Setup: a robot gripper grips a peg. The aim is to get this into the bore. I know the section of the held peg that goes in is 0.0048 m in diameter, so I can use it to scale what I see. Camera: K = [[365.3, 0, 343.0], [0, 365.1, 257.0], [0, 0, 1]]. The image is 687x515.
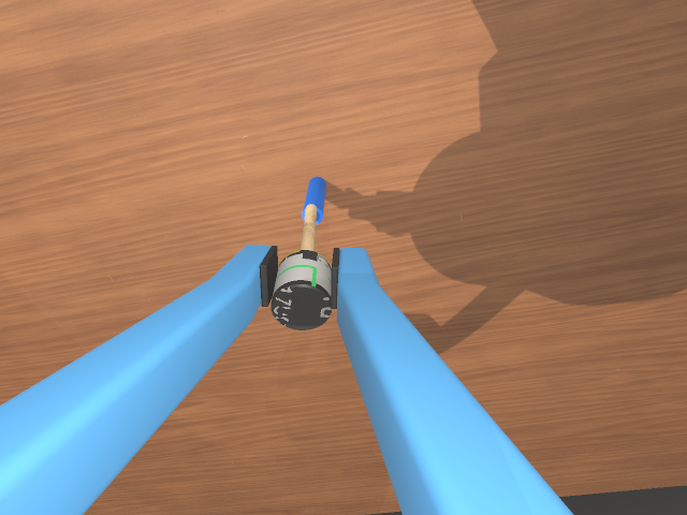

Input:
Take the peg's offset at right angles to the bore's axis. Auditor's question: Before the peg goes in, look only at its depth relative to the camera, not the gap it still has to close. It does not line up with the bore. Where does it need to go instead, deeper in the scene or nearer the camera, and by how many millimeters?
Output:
Deeper in the scene, 6.3 mm

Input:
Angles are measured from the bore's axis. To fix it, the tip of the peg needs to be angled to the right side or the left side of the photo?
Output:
It needs to be angled to the right side.
